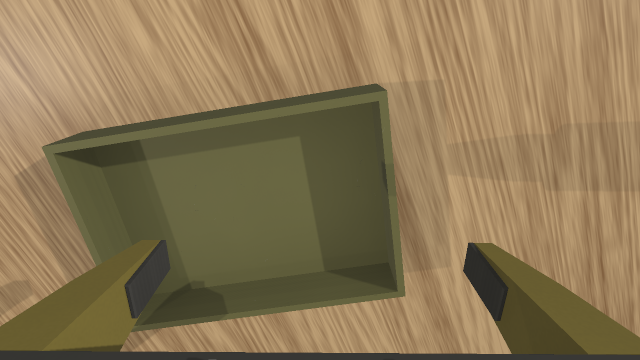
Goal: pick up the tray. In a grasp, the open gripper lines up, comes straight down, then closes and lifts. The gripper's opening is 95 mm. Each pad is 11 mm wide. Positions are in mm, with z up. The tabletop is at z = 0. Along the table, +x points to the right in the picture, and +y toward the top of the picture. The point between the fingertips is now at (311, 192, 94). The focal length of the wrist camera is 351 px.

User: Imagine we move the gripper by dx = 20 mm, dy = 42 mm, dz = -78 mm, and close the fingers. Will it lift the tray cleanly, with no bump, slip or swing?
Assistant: No

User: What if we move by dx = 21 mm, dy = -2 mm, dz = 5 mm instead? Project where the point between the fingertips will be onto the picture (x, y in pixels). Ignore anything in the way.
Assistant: (385, 270)

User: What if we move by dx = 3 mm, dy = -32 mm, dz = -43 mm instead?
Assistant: (324, 263)

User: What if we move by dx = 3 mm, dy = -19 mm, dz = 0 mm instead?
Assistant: (325, 303)

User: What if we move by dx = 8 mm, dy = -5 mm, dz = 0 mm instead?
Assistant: (341, 268)
